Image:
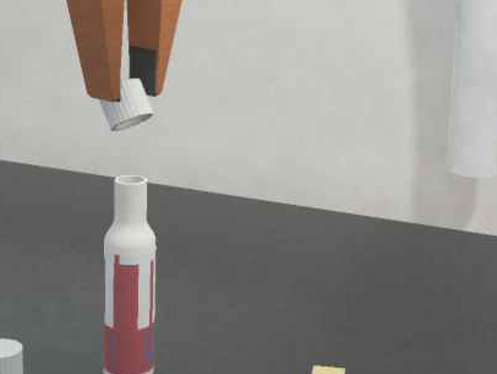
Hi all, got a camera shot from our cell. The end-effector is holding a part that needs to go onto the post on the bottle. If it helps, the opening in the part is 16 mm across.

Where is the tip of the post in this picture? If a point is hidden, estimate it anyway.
[130, 179]
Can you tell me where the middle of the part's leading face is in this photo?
[132, 122]
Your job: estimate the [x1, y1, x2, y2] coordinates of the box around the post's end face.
[114, 175, 146, 184]
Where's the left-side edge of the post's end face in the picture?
[114, 179]
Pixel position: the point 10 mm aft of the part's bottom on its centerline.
[124, 102]
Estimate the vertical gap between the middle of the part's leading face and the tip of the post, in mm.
26.5 mm
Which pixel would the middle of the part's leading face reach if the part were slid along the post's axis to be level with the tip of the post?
[131, 177]
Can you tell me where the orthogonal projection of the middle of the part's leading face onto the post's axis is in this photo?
[131, 123]
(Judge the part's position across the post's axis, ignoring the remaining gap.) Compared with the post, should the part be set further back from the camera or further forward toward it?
Further forward
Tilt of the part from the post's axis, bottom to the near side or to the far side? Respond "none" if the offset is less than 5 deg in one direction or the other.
near side
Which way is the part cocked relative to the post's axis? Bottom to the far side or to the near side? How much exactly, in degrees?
near side, 25 deg
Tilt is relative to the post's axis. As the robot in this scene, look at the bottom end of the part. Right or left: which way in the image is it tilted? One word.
right
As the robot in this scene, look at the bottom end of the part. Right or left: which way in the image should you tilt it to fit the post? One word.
left
